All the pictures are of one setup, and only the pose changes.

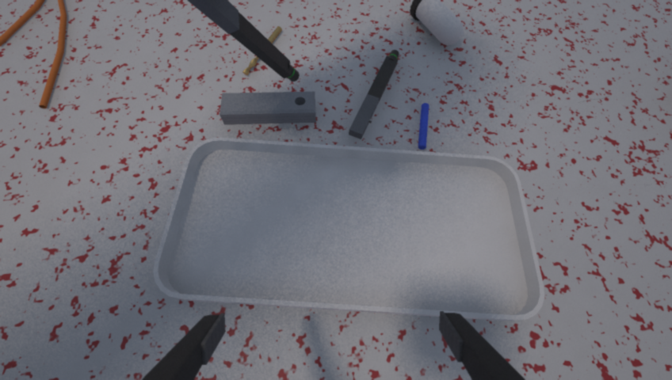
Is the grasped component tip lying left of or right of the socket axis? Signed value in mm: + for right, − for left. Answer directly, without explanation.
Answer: -1.9
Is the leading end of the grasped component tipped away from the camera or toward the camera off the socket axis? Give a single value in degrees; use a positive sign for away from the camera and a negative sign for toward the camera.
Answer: +13
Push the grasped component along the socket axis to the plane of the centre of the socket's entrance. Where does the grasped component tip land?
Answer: (297, 105)
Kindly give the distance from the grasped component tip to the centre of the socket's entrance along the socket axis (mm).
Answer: 27.5 mm

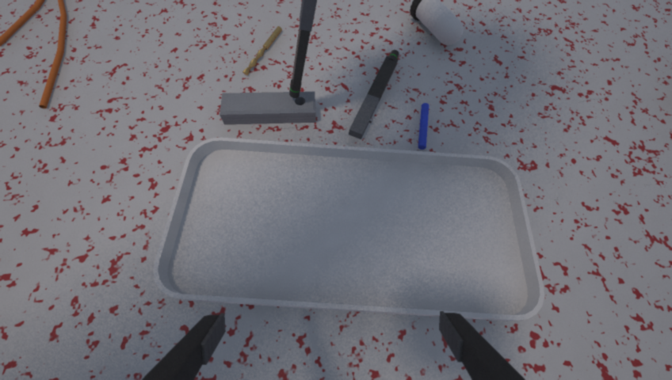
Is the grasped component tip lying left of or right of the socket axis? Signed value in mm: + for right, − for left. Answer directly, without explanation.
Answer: -3.6
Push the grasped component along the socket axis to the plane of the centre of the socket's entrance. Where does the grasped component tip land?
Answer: (294, 99)
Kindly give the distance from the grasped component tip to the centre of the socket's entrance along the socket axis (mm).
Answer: 5.3 mm

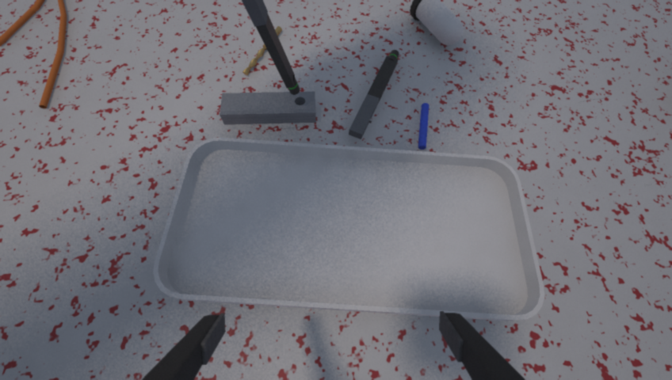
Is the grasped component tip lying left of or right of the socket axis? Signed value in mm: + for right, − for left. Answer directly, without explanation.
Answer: -2.7
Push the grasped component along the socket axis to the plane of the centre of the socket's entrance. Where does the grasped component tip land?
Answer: (296, 102)
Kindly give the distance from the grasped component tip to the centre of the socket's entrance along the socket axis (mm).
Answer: 11.9 mm

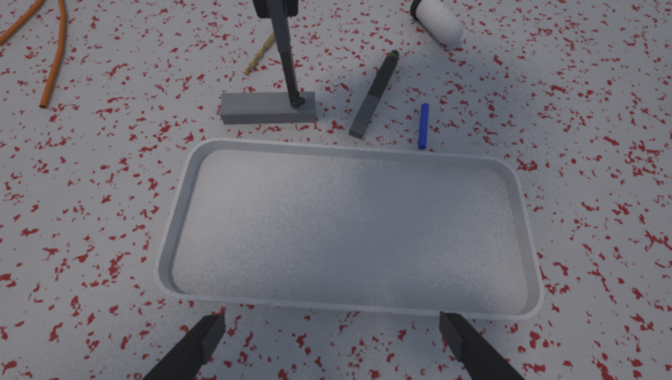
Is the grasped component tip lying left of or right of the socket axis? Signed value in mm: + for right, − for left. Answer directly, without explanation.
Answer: -3.3
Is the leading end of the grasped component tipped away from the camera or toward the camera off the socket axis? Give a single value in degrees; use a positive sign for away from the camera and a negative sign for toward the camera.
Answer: +7
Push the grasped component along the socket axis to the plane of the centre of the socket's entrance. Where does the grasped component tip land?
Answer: (296, 106)
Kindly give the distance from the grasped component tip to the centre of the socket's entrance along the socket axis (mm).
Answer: 2.8 mm

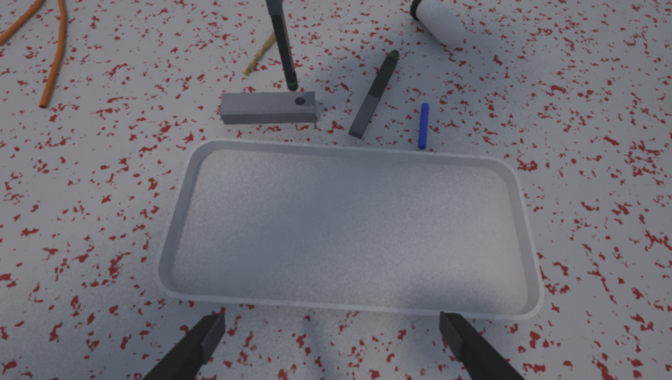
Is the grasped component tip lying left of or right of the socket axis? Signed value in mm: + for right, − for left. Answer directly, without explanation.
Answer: -3.7
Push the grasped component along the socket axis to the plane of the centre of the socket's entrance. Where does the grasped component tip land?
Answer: (295, 104)
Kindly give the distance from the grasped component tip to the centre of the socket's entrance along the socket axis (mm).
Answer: 17.0 mm

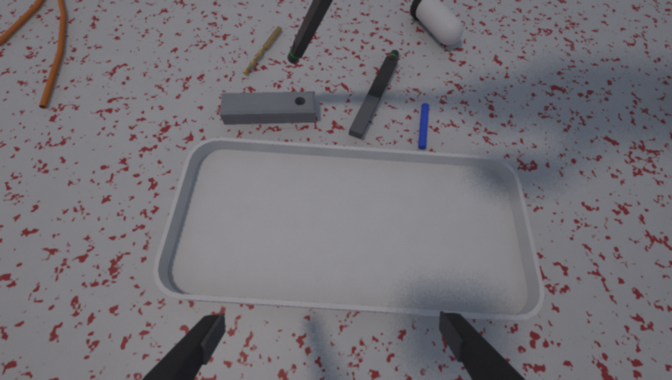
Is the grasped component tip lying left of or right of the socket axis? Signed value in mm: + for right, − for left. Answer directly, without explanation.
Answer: -1.9
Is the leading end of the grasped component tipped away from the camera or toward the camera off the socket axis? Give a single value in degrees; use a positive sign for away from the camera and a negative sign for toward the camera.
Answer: +11
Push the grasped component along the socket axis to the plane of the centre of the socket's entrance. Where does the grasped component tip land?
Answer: (296, 93)
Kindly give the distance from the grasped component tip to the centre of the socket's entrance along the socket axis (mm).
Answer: 30.9 mm

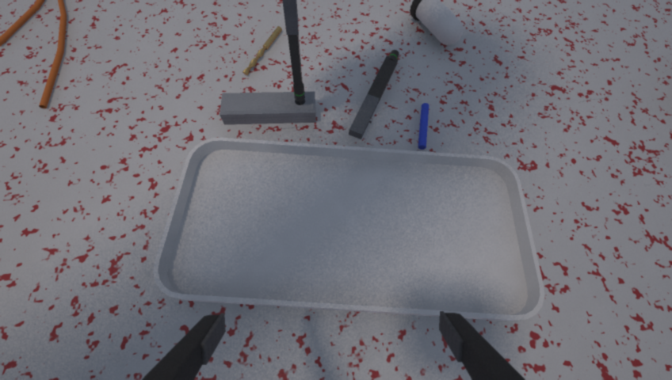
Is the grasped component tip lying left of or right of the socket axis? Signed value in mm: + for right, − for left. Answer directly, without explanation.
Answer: 0.0
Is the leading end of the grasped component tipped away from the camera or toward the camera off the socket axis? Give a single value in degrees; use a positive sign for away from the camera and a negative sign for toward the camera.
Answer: 0
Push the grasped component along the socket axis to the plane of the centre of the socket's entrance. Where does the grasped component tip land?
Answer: (300, 101)
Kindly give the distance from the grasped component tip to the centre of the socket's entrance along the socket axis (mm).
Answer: 3.5 mm

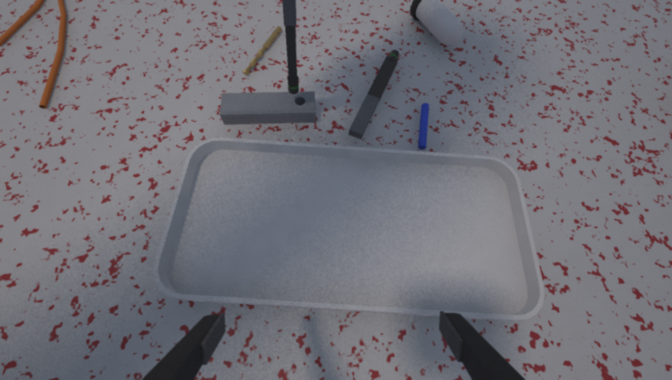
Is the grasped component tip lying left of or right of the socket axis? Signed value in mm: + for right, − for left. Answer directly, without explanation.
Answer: -3.7
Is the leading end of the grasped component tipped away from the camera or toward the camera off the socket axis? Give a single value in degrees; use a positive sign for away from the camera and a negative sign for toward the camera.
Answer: +2
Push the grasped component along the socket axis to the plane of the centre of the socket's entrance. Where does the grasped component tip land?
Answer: (294, 99)
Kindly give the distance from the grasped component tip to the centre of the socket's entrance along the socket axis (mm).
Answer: 9.7 mm
